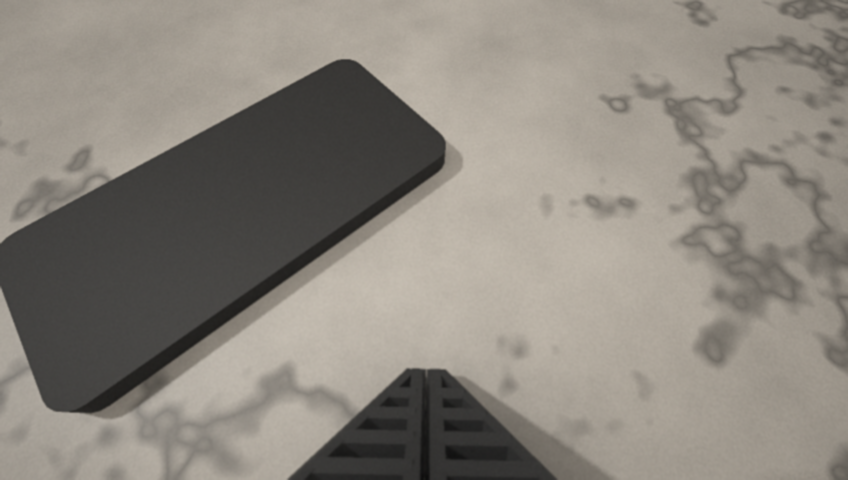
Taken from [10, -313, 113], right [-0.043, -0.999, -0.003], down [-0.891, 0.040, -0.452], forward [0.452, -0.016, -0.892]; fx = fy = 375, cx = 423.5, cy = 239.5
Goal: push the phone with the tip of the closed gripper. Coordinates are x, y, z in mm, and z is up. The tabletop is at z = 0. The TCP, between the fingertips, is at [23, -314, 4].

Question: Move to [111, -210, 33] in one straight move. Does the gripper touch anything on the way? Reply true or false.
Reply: false

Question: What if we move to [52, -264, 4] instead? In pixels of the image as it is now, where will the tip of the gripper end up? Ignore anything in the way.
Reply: [260, 286]
